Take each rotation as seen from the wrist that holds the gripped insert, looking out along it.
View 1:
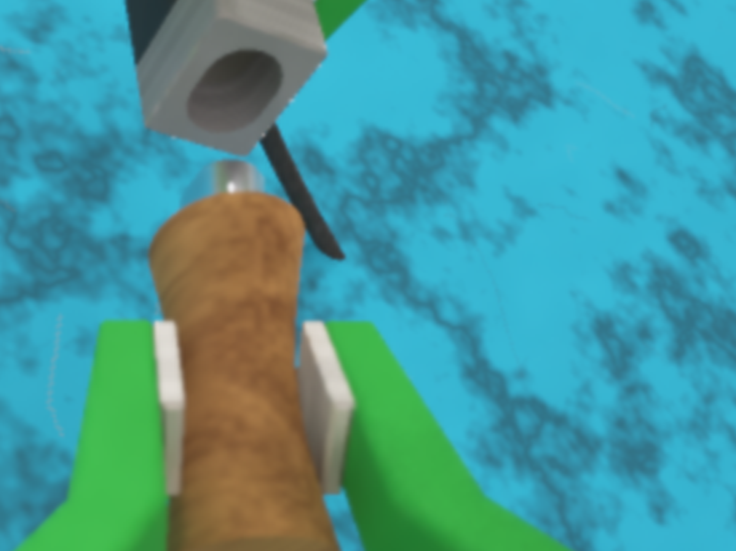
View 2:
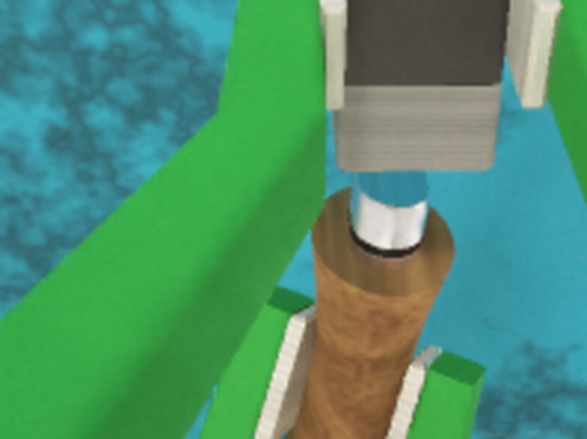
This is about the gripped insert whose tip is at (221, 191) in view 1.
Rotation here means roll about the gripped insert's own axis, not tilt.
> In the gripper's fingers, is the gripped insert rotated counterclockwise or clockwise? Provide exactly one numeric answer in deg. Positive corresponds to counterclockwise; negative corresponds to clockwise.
-26
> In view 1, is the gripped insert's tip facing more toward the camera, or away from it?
Away
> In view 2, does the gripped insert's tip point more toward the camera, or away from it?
Toward
